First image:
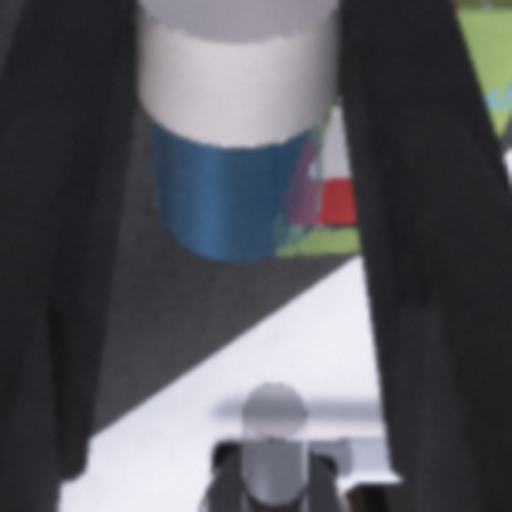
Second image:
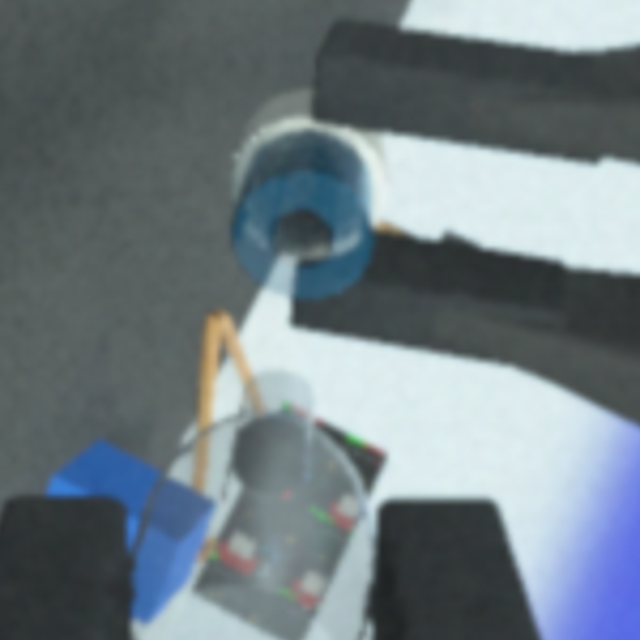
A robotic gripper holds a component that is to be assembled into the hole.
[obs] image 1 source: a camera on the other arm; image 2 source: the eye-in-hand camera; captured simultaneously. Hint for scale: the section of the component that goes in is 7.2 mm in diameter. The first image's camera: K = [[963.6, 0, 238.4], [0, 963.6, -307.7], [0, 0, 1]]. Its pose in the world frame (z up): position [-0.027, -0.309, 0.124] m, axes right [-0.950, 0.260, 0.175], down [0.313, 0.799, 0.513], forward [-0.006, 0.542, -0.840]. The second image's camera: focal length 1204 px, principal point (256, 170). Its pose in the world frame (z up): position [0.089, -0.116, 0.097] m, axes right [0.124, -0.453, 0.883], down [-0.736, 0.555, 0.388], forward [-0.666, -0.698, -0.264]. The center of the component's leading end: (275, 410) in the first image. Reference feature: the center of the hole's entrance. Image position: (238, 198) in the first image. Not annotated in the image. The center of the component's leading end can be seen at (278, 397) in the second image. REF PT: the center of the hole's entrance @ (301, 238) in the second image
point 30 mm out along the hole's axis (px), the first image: (238, 432)
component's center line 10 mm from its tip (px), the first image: (274, 482)
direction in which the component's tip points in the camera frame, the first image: [0.00, -0.97, -0.23]
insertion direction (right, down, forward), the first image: [0.00, -0.97, -0.22]
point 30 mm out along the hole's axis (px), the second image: (282, 379)
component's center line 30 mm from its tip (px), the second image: (245, 622)
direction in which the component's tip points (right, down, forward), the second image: [0.10, -0.40, 0.91]
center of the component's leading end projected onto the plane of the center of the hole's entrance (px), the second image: (296, 267)
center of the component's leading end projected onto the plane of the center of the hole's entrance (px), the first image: (277, 196)

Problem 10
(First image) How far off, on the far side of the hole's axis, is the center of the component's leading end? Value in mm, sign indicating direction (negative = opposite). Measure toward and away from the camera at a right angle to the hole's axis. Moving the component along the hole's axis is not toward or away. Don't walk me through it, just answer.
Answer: 0
